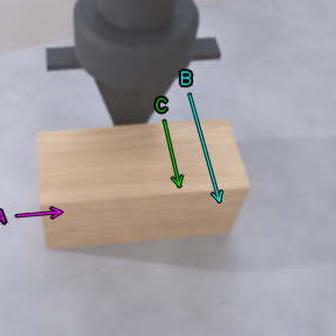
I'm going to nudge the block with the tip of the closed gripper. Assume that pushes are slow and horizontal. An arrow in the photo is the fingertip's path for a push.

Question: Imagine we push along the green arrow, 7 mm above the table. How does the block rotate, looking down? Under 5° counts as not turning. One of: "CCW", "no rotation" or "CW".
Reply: CW
